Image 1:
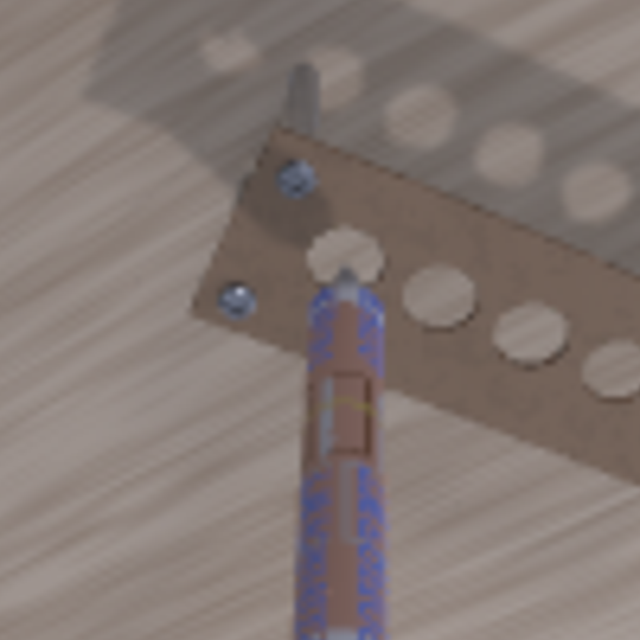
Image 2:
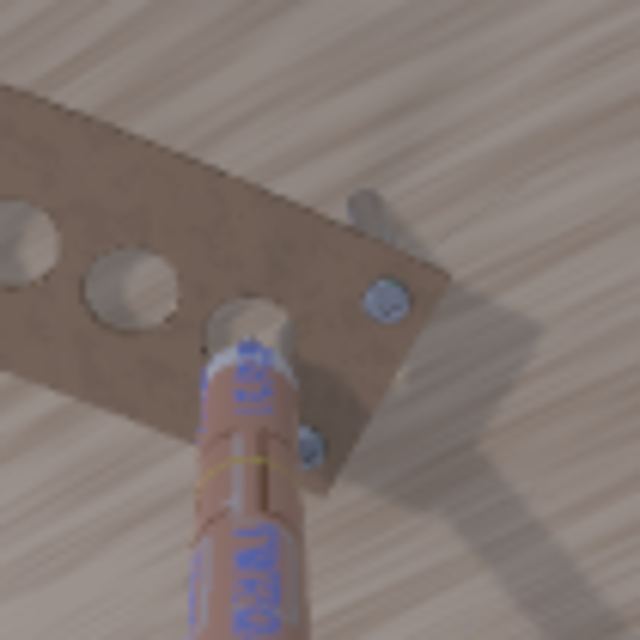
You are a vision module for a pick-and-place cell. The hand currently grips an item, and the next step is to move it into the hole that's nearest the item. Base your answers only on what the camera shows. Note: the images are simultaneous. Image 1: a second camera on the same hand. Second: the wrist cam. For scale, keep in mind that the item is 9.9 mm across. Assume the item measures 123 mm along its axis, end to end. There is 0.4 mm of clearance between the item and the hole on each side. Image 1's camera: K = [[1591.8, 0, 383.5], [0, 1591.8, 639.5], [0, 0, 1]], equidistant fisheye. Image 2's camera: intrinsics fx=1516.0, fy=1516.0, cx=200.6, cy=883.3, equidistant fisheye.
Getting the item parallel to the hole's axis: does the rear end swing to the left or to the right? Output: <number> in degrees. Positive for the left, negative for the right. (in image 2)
0
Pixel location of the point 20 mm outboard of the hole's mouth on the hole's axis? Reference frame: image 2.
(250, 417)
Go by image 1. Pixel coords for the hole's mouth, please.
(345, 262)
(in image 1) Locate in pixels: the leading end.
(346, 265)
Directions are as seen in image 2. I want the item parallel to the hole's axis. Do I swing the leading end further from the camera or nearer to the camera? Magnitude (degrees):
0°
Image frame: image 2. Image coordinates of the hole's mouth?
(250, 341)
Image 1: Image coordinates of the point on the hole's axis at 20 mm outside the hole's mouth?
(343, 339)
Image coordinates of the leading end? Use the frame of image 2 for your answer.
(248, 339)
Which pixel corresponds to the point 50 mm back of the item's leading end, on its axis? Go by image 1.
(342, 487)
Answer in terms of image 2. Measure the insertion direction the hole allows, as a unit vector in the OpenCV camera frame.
[0.02, -0.69, 0.72]
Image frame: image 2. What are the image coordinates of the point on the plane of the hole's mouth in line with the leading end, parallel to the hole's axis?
(248, 338)
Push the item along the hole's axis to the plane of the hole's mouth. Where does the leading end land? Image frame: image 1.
(346, 265)
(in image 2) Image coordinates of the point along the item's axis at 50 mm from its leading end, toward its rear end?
(249, 562)
